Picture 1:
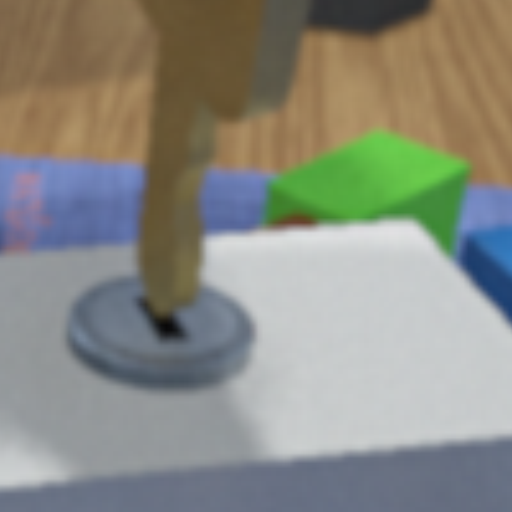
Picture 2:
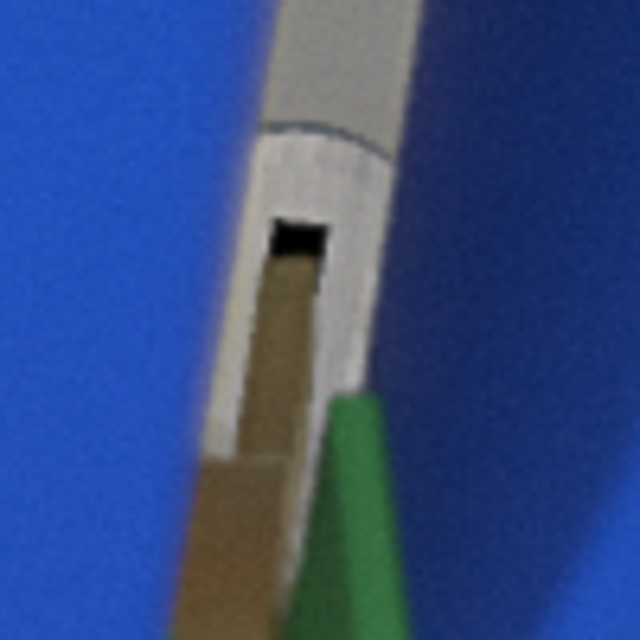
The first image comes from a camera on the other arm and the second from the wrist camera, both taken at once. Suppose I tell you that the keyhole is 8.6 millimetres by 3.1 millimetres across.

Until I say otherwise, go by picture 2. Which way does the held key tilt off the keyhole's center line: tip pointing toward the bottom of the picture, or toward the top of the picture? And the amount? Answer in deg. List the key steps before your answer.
Tip at (291, 308)
30 mm back along its center line: (252, 607)
If it were straight, that would be at (372, 384)
The difference has a component of 231.7 px toward the bottom of the picture
At about 23.1 px/mm, that's 231.7 / 23.1 = 10.0 mm
Its rear end leans asin(10.0 / 30) = 19° that way, so its tip points toward the top of the picture
=> up, 19°

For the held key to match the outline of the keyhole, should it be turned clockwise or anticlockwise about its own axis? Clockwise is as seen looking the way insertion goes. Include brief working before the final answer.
Across its tip, its midline runs from (265, 308) to (317, 308)
Matched to the keyhole, that would run from (265, 304) to (316, 312)
So it's rolled about 9° anticlockwise
=> clockwise

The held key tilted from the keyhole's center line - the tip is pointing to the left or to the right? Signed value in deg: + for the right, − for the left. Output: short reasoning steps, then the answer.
Tip at (291, 308)
30 mm back along its center line: (252, 607)
If it were straight, that would be at (372, 384)
The difference has a component of 102.0 px to the left
At about 23.0 px/mm, that's 102.0 / 23.0 = 4.4 mm
Its rear end leans asin(4.4 / 30) = 8° that way, so its tip points to the right
=> +8

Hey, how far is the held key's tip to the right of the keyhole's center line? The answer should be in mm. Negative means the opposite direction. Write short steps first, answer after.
Tip at (291, 308), keyhole at (287, 304)
Gap along the axis ≈ 1.8 mm
Pushed straight in, it lands at (287, 305)
Its miss has a component of 0.1 px to the right
Scale that way ≈ 18.61 px/mm
Offset = 0.1 / 18.61 = 0.0 mm
=> 0.0

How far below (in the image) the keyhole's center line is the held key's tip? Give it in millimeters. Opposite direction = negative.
0.0
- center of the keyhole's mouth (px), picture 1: (161, 318)
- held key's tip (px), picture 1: (163, 302)
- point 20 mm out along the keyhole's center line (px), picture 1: (179, 132)
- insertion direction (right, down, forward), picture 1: [0.00, 0.86, 0.51]
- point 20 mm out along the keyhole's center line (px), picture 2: (335, 349)
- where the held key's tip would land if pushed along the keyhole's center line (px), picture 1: (161, 318)
